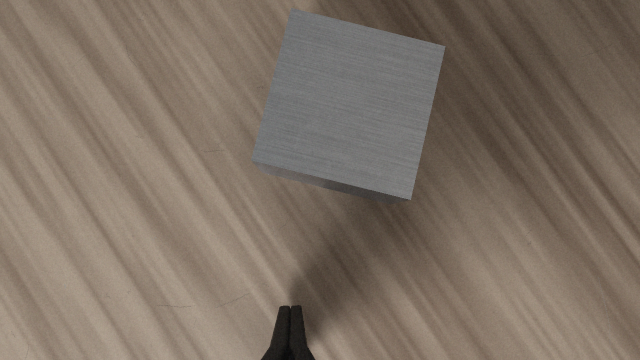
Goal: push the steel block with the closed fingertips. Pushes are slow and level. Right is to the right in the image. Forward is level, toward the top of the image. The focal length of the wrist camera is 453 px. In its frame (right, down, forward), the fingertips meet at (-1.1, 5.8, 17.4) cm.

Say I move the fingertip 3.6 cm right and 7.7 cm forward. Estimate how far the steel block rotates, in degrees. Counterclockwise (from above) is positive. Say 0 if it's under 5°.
38

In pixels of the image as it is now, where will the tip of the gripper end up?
(382, 134)

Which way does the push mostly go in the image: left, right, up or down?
up

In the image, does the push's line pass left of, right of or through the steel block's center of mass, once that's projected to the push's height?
Right of it

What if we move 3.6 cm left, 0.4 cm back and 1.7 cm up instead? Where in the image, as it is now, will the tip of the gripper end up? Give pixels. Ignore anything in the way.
(185, 355)

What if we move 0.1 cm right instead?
(293, 332)

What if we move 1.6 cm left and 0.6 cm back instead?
(249, 349)
